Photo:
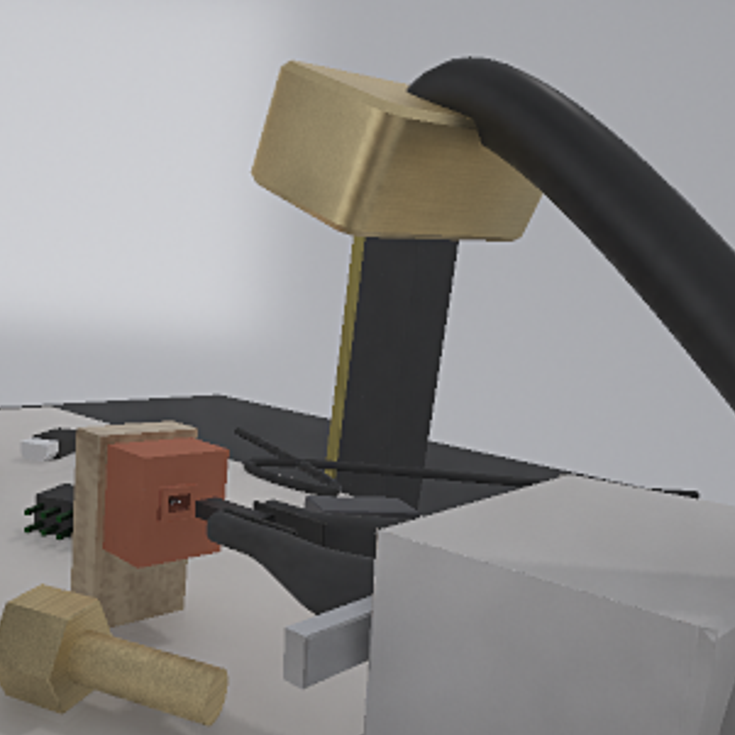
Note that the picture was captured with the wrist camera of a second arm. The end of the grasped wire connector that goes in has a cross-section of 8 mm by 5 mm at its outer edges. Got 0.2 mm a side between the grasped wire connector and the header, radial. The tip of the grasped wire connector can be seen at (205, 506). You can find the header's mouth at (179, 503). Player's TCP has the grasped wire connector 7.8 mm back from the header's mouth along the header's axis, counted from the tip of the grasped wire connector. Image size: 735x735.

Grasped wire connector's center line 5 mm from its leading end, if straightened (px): (215, 510)
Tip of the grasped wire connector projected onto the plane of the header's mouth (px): (189, 500)
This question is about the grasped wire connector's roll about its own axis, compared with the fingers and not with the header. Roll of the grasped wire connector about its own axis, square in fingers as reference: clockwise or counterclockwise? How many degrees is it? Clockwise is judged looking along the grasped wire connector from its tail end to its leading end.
Unclear from this view: probably between 15° clockwise and 15° counterclockwise. A closer look or another angle would help.
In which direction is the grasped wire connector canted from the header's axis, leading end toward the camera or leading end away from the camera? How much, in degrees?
Can't tell exactly from this view: probably between 10° toward and 23° away. A closer look or another angle would help.
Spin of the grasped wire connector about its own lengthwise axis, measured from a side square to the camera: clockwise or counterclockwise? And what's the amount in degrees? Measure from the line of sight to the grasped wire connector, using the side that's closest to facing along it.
Hard to tell from this view: somewhere between 6° counterclockwise and 36° counterclockwise. I'd look again from closer, or from another side.
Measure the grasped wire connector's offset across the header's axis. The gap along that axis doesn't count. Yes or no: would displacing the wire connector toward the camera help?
Yes
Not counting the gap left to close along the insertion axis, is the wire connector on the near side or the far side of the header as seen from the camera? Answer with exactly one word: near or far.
far
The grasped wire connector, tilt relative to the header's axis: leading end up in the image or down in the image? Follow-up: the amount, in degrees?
Hard to tell from this view: probably between 4° up and 25° down. I'd look again from closer, or from another side.
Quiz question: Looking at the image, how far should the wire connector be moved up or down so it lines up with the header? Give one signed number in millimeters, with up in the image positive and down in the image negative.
-2 mm
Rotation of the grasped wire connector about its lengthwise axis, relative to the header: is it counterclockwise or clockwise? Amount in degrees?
Unclear from this view: probably between 5° clockwise and 25° counterclockwise. I'd look again from closer, or from another side.
